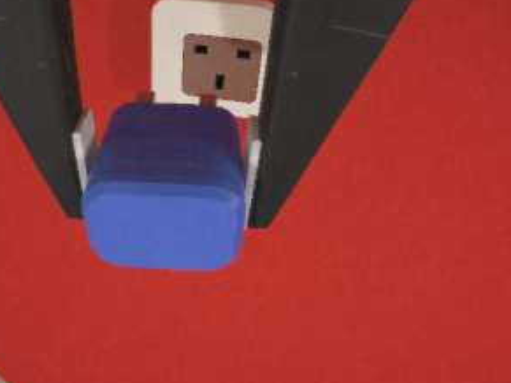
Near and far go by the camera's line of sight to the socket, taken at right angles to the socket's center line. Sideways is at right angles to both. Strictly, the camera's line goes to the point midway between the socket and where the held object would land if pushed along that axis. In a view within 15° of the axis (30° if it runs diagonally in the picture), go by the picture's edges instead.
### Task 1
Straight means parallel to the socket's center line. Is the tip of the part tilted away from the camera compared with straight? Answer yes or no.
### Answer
no

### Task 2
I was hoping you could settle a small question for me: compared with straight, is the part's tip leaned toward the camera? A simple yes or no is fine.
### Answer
Yes

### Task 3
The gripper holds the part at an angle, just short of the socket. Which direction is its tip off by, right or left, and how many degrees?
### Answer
Left, 10 degrees

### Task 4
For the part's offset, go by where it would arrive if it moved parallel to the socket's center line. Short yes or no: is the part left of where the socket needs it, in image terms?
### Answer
Yes
